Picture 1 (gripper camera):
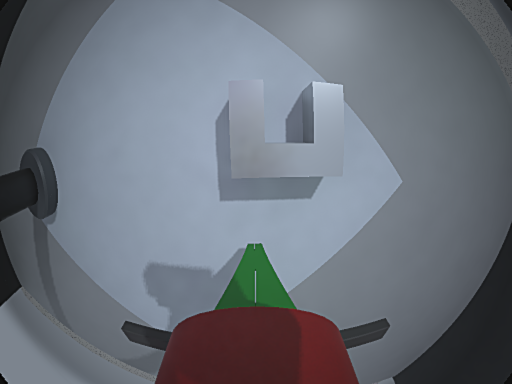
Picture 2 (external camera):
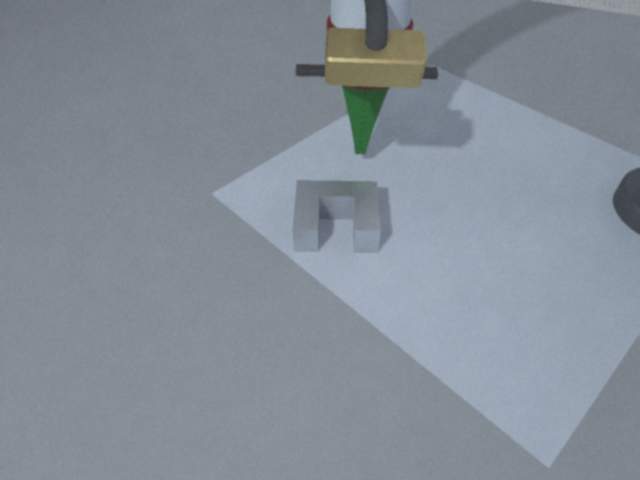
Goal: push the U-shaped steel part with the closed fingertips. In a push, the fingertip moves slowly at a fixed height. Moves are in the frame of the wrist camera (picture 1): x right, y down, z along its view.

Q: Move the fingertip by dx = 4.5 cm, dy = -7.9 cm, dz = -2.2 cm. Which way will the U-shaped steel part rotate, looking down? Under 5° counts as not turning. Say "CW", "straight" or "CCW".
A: CCW

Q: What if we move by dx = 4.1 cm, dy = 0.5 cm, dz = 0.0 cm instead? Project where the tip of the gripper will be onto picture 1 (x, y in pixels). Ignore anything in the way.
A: (308, 251)

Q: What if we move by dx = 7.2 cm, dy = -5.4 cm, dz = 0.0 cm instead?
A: (346, 174)

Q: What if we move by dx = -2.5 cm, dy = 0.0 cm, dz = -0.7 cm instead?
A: (219, 248)
